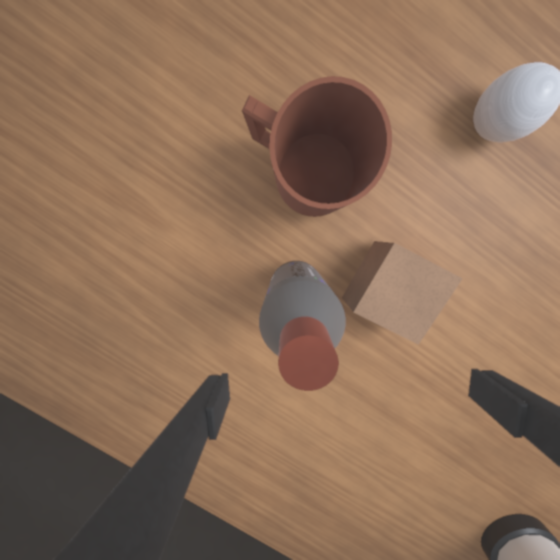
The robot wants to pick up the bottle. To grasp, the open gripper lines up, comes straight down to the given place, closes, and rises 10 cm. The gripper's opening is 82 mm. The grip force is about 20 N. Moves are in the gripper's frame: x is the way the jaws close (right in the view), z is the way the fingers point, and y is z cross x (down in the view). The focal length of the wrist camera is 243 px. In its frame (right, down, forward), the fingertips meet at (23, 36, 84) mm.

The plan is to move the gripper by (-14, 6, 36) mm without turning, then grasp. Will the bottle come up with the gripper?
Yes

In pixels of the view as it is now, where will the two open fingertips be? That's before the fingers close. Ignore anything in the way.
(219, 353) and (384, 350)

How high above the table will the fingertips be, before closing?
163 mm

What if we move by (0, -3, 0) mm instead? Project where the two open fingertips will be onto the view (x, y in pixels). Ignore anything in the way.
(229, 378) and (469, 374)

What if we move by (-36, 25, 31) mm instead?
(177, 393) and (341, 390)

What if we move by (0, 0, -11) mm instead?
(221, 407) and (495, 404)

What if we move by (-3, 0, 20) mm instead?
(234, 357) and (428, 353)
